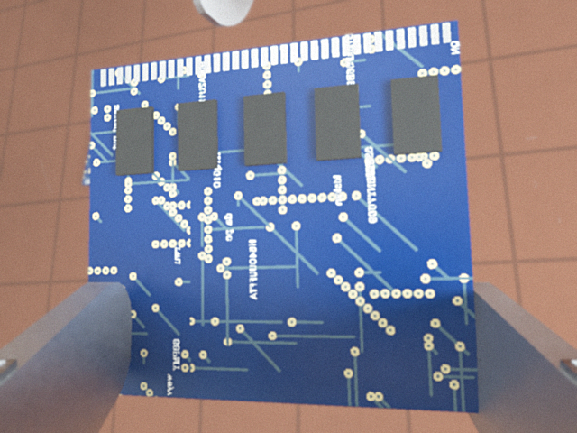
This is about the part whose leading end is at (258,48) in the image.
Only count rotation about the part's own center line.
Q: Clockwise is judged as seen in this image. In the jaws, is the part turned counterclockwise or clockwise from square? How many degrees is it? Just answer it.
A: 14° counterclockwise

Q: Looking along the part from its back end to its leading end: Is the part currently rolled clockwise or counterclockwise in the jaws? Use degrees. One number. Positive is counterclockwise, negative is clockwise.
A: 14

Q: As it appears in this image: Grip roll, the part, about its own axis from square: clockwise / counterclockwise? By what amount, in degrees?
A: 14° counterclockwise

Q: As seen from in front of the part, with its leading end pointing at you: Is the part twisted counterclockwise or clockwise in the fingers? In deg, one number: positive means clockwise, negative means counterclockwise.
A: 14
